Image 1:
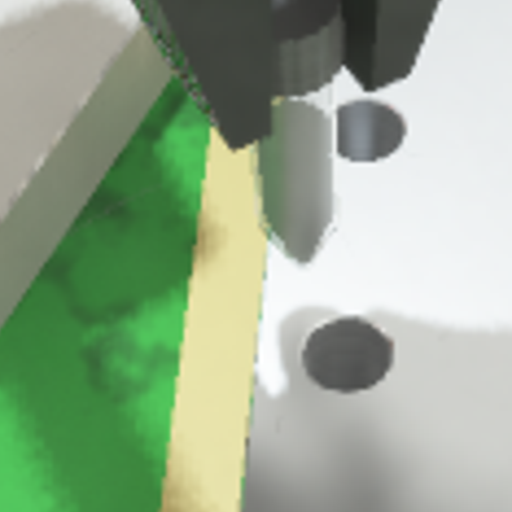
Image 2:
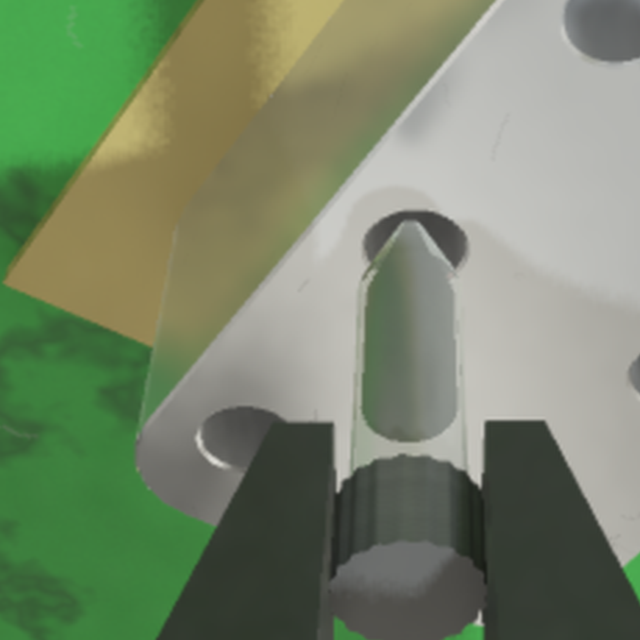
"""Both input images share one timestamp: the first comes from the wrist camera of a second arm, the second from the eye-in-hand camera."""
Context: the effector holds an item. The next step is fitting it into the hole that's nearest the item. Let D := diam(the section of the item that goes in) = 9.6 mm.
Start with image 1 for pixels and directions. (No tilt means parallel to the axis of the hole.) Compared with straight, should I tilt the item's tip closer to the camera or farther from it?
Farther from the camera.
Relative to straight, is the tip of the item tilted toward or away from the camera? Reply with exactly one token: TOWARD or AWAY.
TOWARD
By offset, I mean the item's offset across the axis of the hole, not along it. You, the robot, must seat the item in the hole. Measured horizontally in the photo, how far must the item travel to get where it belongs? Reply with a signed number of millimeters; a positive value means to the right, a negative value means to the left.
+5 mm
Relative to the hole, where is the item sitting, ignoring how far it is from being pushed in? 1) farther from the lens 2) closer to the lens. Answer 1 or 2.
1
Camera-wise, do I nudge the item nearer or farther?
nearer
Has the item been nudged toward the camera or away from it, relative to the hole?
Away from it
